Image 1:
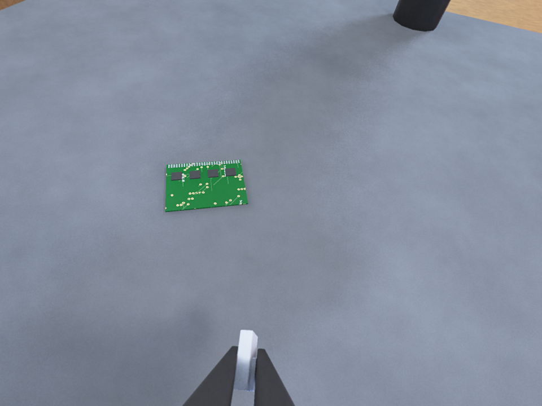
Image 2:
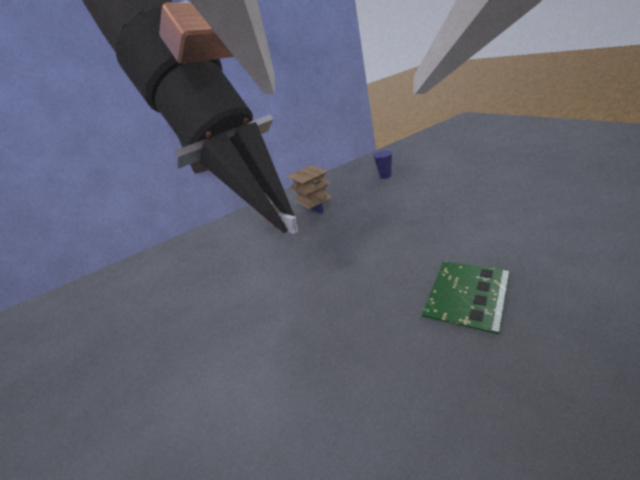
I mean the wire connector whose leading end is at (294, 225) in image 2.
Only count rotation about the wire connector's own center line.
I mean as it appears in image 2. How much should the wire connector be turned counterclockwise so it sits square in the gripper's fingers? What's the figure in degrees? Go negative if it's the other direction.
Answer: 10.7
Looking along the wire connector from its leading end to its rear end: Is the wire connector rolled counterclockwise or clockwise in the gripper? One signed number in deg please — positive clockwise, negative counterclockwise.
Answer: 10.7
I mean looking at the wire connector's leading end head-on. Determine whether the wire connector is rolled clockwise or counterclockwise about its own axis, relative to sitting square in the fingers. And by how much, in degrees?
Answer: 10.7 degrees clockwise
